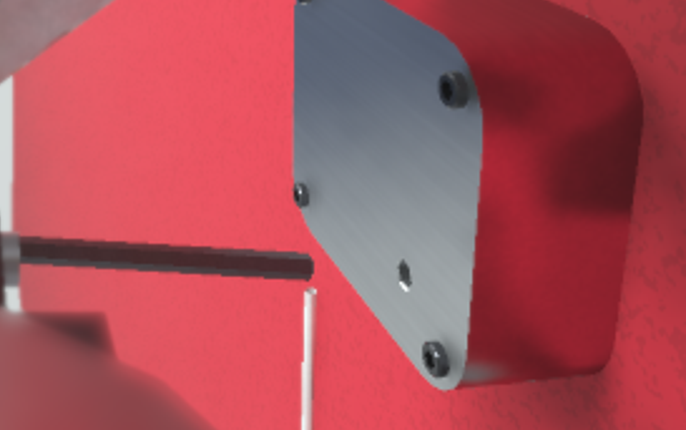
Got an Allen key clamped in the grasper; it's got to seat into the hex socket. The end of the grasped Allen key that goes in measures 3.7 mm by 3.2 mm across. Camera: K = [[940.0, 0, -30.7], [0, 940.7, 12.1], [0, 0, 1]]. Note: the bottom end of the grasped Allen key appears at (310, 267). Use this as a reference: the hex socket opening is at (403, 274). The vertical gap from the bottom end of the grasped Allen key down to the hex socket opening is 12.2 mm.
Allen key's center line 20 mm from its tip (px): (162, 258)
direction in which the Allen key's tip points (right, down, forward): [1.00, 0.05, -0.02]
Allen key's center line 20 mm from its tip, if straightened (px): (164, 281)
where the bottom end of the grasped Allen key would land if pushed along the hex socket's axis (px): (399, 258)
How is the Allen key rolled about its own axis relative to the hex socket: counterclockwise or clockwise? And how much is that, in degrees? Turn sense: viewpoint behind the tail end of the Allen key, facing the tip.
Unclear from this view: probably between 20° clockwise and 21° counterclockwise. I'd look again from closer, or from another side.
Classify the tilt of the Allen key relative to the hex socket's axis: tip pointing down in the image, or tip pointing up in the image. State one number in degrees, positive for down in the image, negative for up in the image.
9
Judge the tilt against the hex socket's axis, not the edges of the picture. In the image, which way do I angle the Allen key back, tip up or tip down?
Tip up
